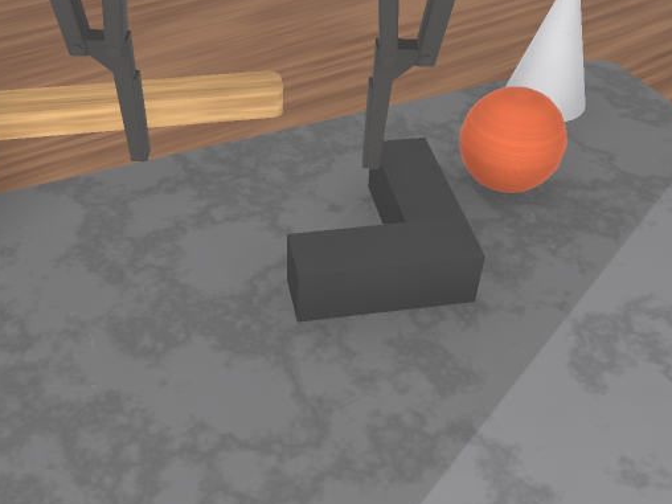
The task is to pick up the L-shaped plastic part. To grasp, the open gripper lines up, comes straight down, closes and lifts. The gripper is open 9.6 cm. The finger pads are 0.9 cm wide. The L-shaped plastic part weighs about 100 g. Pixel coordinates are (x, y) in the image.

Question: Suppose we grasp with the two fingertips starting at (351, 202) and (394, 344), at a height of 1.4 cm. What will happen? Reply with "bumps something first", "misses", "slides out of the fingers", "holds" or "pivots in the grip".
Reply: holds
